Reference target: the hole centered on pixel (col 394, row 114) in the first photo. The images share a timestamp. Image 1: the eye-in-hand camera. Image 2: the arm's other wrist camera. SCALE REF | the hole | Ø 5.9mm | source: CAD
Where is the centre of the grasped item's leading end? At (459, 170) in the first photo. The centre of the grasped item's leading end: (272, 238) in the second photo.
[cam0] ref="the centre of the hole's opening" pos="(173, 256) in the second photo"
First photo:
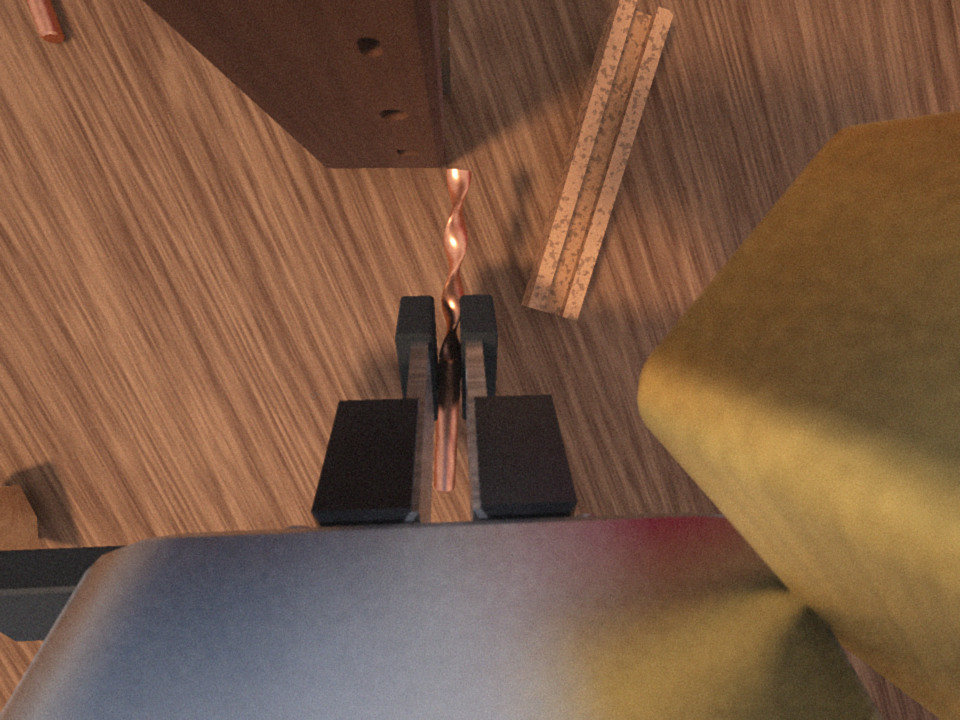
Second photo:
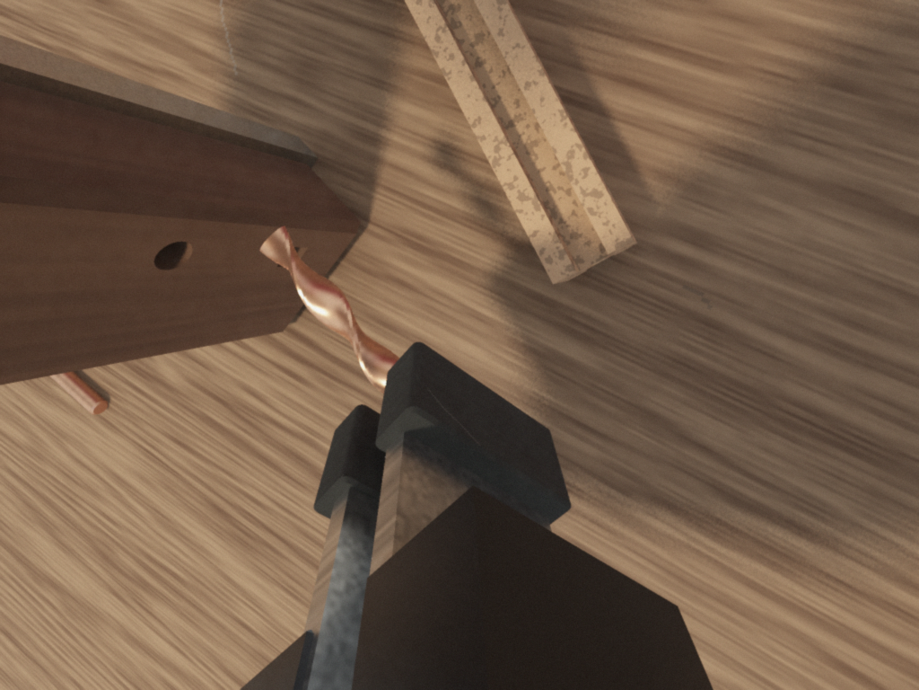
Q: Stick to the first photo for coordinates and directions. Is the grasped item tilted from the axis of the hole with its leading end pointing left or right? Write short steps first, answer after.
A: Leading end at (459, 170)
50 mm back along its center line: (448, 393)
If it were straight, that would be at (464, 399)
The difference has a component of 14.6 px left
At about 4.26 px/mm, that's 14.6 / 4.26 = 3.4 mm
Its back end leans asin(3.4 / 50) = 4° that way, so its leading end points right
So: Right
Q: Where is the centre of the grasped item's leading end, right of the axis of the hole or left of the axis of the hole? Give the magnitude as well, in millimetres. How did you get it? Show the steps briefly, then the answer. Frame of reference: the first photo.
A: Leading end at (459, 170), hole at (394, 114)
Gap along the axis ≈ 9.9 mm
Pushed straight in, it lands at (457, 120)
Its miss has a component of 63.4 px right
Scale that way ≈ 4.9 px/mm
Offset = 63.4 / 4.9 = 12.9 mm
So: 12.9 mm right
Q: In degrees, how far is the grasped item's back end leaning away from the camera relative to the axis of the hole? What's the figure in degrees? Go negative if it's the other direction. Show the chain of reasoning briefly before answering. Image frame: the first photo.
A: Leading end at (459, 170)
50 mm back along its center line: (448, 393)
If it were straight, that would be at (464, 399)
The difference has a component of 4.7 px farther from the camera
At about 1.01 px/mm, that's 4.7 / 1.01 = 4.7 mm
Its back end leans asin(4.7 / 50) = 5° that way, so its leading end points closer to the camera
So: +5
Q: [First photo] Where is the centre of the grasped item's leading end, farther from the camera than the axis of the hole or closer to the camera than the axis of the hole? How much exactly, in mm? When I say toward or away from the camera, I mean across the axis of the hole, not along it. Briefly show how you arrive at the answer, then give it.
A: The first photo: leading end at (459, 170), hole at (394, 114)
The second photo: leading end at (272, 238), hole at (173, 256)
Let g be the gap along the axis, d the offset away from the first photo's camera, and s the offset to the right in the first photo
s ≈ 13.0 mm
In the first photo it looks 10.0 mm out along the axis: 0.95 g + 0.32 d - 0.02 s = 10.0
In the second photo it looks 12.0 mm across the axis (right is positive): 0.6 d + 0.8 s = 12.0
Solving: g = 9.9 mm, d = 2.7 mm
So: 2.7 mm farther
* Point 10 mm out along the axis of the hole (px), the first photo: (396, 167)
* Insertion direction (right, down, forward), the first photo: [-0.02, -0.99, -0.16]
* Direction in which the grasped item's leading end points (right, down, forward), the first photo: [0.06, -0.97, -0.24]
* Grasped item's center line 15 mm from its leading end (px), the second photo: (339, 316)
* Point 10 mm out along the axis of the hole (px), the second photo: (213, 303)
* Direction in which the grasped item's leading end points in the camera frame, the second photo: [-0.65, -0.75, 0.04]
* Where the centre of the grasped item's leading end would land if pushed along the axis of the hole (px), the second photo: (231, 192)
